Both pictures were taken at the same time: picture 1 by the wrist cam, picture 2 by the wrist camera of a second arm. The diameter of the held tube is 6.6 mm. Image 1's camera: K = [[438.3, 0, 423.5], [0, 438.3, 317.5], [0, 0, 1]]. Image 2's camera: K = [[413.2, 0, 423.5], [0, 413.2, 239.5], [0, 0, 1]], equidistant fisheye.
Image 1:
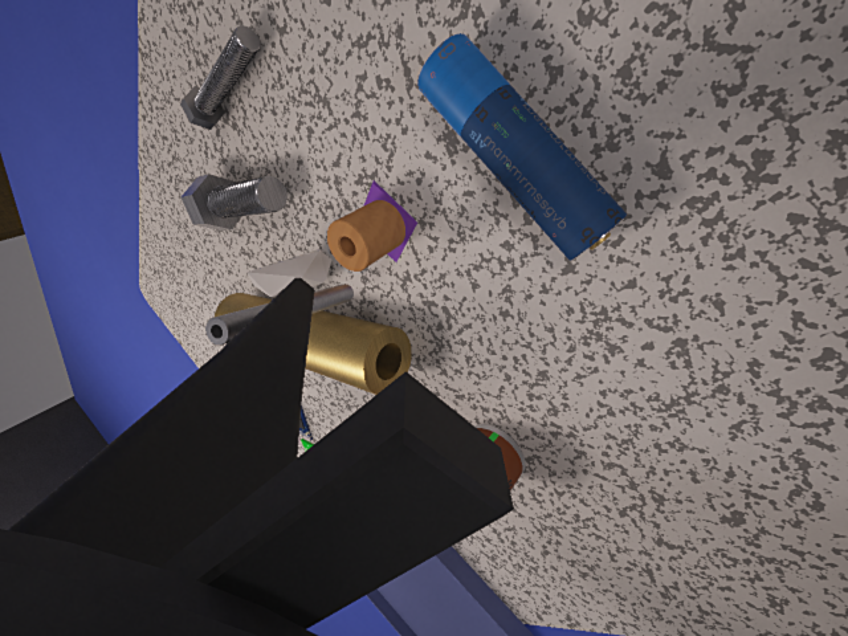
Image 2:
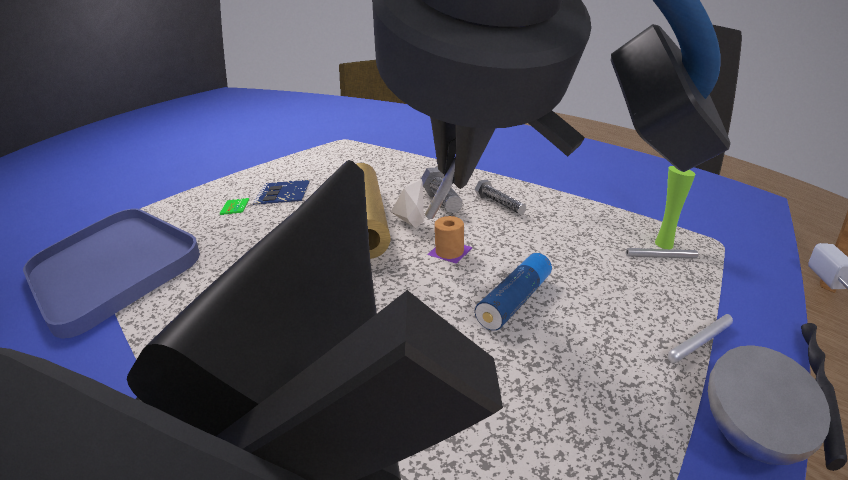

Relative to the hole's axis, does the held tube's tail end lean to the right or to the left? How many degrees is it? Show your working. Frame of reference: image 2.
Tip at (429, 215)
30 mm back along its center line: (447, 183)
If it were straight, that would be at (427, 173)
The difference has a component of 19.1 px to the right
At about 1.6 px/mm, that's 19.1 / 1.6 = 11.9 mm
Its tail end leans asin(11.9 / 30) = 23° that way, so its tip points to the left
Final answer: 23° right
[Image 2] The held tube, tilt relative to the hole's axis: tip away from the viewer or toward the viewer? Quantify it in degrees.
16° away
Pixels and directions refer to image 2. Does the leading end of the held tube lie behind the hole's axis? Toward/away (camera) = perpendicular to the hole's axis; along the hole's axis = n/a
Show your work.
Image 2: tip at (429, 215), hole at (449, 223)
Image 1: tip at (345, 292), hole at (346, 247)
Let g be the gap along the axis, d the offset away from image 2's camera, and s the offset to the right in image 2
s ≈ -13.0 mm
In image 2 it looks 5.4 mm out along the axis: 0.87 g + 0.5 d + 0.01 s = 5.4
In image 1 it looks 13.8 mm across the axis (down is positive): -0.55 d - 0.83 s = 13.8
Solving: g = 9.5 mm, d = -5.5 mm
Final answer: no
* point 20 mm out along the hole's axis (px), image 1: (307, 270)
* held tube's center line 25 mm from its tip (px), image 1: (308, 303)
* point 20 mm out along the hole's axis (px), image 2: (448, 197)
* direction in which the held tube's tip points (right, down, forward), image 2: [-0.35, 0.62, 0.70]
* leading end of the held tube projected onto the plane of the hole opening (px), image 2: (430, 227)
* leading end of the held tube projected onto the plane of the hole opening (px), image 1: (362, 281)
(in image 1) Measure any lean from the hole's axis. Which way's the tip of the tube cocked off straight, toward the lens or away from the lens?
Away
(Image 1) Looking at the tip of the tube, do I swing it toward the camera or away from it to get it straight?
Toward
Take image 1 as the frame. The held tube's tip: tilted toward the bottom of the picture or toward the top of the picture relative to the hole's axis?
down
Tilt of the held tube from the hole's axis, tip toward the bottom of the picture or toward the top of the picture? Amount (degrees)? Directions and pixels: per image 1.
10° down
